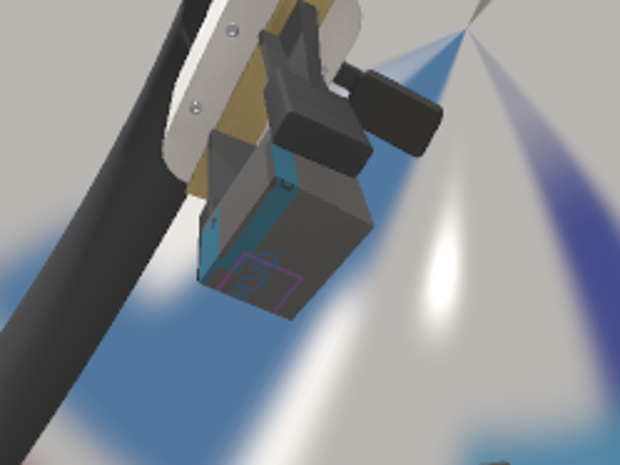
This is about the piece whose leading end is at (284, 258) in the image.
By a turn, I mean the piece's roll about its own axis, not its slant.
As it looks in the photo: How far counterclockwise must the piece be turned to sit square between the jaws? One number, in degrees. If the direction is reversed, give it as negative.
5.2

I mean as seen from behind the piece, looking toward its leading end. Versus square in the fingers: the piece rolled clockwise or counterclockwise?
counterclockwise
